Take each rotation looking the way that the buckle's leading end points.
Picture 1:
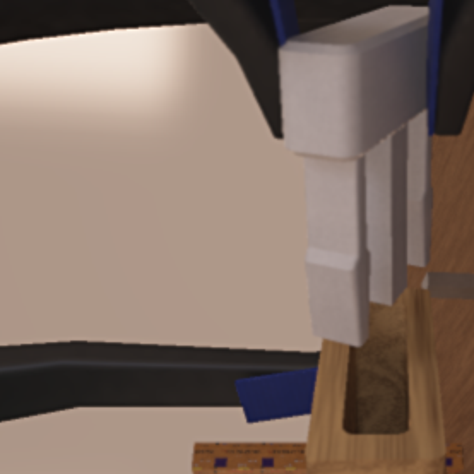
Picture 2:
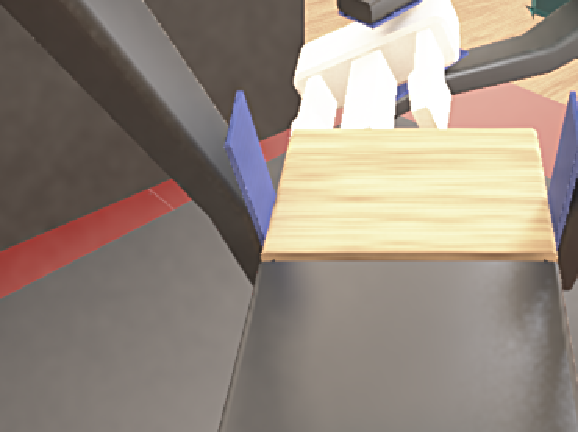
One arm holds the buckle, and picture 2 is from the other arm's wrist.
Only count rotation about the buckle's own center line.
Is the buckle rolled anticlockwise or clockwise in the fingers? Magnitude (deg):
23° clockwise
